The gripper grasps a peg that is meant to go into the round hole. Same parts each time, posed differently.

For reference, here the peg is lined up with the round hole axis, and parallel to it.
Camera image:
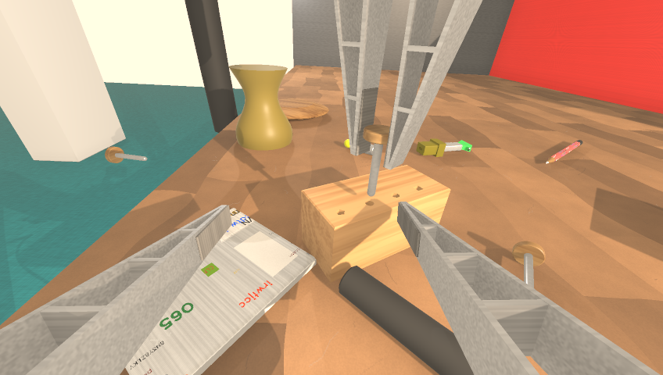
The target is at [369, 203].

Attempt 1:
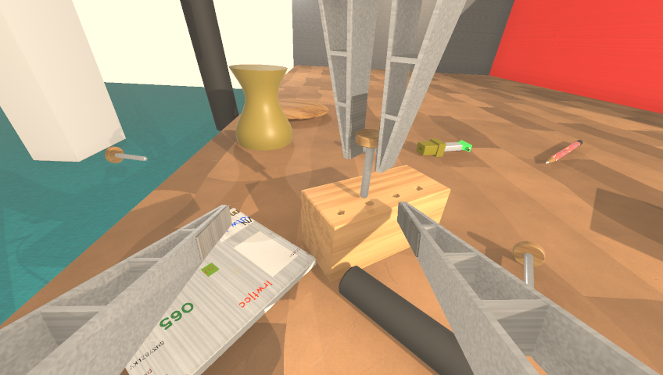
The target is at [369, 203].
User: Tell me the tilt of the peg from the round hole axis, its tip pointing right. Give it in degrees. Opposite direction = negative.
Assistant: 0
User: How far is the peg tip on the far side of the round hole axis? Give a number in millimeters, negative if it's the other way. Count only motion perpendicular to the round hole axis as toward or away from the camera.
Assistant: 2
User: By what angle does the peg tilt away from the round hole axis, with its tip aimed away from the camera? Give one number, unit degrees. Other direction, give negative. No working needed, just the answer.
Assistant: 0
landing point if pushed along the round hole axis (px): [363, 199]
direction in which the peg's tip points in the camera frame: [-0.05, 0.86, 0.51]

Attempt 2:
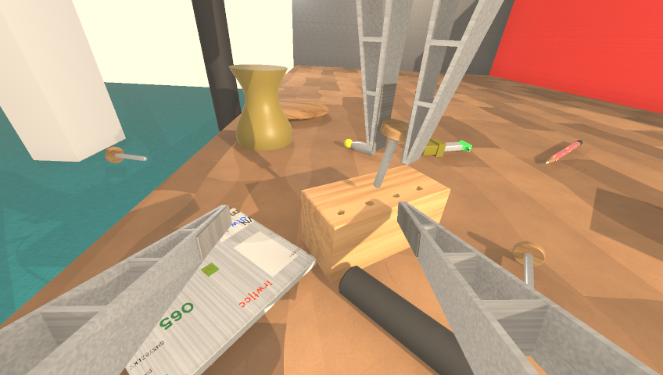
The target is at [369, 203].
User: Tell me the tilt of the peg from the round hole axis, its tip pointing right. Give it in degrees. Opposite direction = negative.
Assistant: -9
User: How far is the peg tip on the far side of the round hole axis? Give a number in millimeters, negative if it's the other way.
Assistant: 6
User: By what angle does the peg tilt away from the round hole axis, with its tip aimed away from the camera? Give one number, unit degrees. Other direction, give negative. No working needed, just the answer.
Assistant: 5
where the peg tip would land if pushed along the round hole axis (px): [374, 197]
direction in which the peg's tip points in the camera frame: [-0.19, 0.78, 0.60]

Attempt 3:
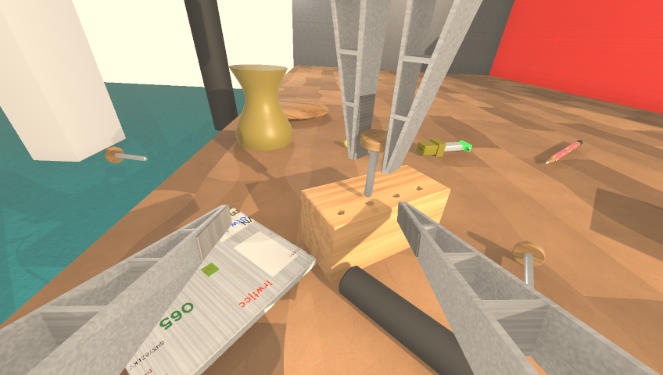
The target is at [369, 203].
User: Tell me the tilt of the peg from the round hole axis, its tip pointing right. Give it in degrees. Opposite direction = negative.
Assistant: -1
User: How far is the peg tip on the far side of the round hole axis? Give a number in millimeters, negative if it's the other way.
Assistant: 4
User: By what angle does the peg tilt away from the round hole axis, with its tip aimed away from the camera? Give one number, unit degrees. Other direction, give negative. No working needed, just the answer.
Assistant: 6
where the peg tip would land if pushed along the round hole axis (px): [367, 199]
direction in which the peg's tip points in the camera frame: [-0.04, 0.80, 0.60]

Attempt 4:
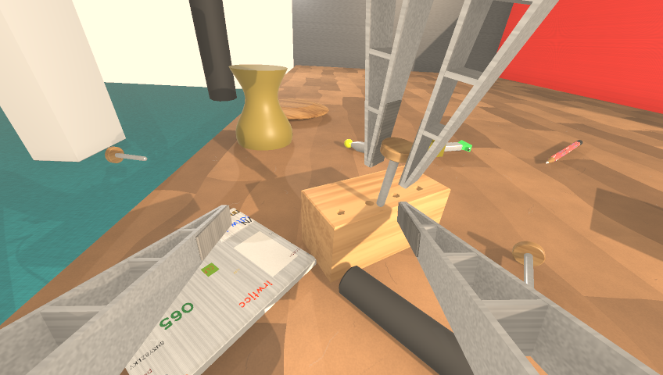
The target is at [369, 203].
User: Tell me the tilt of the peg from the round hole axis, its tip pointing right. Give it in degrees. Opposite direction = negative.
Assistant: -6
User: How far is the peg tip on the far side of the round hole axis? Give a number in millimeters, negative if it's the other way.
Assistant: -2
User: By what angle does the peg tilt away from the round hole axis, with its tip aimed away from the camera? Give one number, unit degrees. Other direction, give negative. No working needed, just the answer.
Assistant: 6
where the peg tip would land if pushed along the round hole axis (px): [379, 207]
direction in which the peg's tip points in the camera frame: [-0.12, 0.78, 0.61]

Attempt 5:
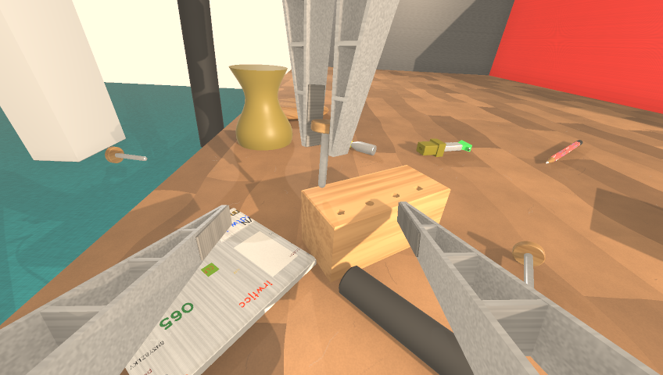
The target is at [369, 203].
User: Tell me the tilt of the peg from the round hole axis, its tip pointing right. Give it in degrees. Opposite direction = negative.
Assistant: -2
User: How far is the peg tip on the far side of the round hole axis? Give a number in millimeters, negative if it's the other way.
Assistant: 6
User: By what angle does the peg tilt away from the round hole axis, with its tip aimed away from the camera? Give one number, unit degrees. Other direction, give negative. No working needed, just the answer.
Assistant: -7
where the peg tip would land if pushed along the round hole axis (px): [321, 193]
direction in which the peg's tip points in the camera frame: [-0.09, 0.91, 0.41]

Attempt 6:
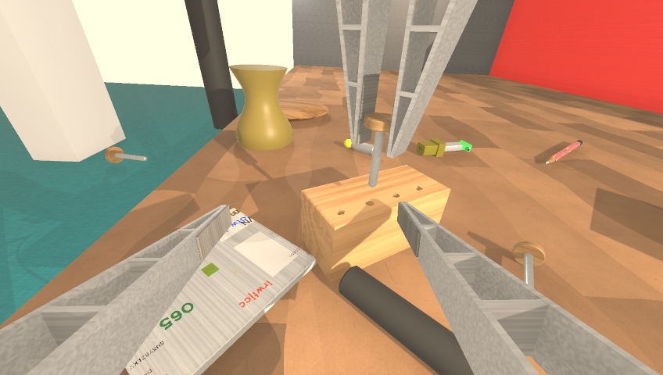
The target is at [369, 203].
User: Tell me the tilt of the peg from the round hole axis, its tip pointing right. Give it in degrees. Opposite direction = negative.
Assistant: 0
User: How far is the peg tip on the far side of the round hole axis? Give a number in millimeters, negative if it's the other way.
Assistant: 0
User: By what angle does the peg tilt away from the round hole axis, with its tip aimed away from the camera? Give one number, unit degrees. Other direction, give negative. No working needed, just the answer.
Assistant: 0
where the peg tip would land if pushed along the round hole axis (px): [369, 203]
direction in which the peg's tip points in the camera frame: [-0.05, 0.86, 0.51]

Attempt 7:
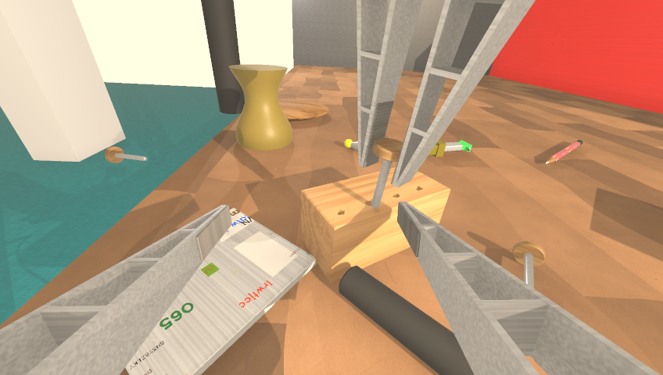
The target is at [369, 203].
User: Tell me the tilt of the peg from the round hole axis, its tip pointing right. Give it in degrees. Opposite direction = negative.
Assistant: -5
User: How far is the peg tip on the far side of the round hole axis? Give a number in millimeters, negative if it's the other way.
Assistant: -4
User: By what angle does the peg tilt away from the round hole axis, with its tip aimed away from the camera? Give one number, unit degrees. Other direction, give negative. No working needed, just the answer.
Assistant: 3
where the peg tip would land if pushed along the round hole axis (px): [374, 207]
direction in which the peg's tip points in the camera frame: [-0.12, 0.82, 0.57]
